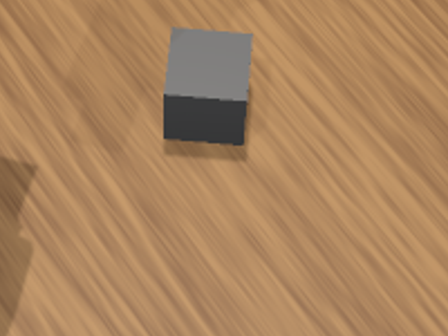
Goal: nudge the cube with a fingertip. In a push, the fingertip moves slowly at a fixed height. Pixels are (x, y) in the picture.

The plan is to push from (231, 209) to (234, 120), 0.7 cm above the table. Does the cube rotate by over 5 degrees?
Yes.
